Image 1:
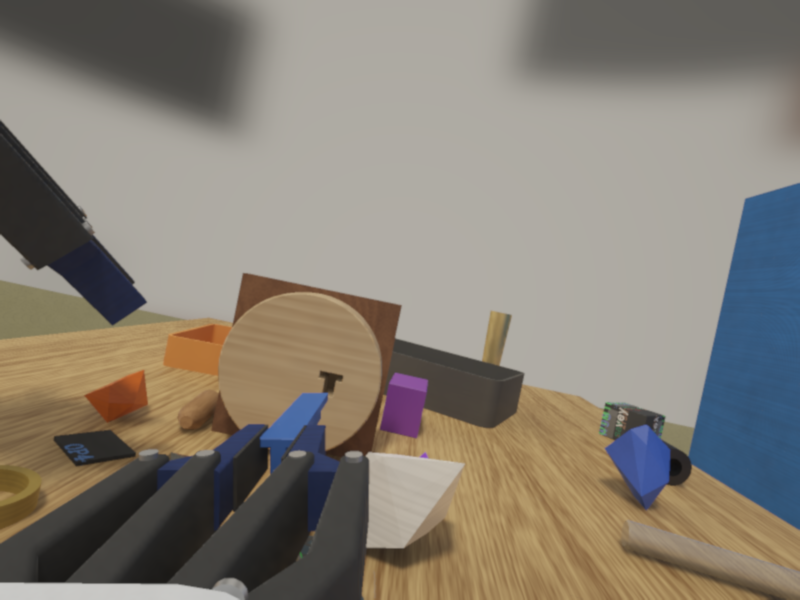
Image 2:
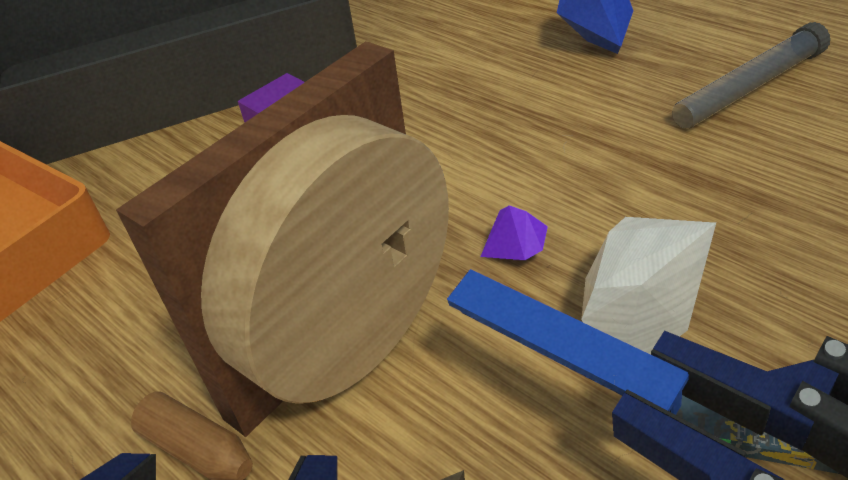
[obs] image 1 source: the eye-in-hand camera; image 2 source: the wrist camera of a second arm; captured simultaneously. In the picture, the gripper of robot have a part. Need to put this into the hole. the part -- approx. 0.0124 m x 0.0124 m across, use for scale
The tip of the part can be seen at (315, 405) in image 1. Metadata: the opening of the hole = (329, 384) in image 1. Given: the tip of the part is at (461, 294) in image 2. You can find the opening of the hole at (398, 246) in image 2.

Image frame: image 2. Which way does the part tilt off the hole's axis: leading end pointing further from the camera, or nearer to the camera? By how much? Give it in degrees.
1 deg further
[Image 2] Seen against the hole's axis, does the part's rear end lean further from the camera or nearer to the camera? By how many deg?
1 deg nearer
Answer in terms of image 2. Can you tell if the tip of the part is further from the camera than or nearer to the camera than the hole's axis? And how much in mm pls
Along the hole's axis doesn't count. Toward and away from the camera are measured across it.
2.9 mm further
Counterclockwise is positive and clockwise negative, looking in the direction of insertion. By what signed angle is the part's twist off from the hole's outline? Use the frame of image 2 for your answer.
+11°
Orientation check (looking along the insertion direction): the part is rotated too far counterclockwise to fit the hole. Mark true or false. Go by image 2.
True
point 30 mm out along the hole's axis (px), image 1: (320, 398)
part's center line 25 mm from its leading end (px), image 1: (305, 419)
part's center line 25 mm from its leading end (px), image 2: (531, 329)
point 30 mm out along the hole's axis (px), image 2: (474, 284)
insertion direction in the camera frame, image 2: [-0.77, -0.37, 0.51]
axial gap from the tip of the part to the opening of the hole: 26.5 mm
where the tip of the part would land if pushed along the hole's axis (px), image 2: (396, 261)
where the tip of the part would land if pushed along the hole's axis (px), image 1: (324, 392)
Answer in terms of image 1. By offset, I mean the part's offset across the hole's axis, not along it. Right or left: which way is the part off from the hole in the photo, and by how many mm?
Left, 2.9 mm
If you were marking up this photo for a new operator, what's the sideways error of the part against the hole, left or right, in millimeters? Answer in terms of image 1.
Left, 2.9 mm
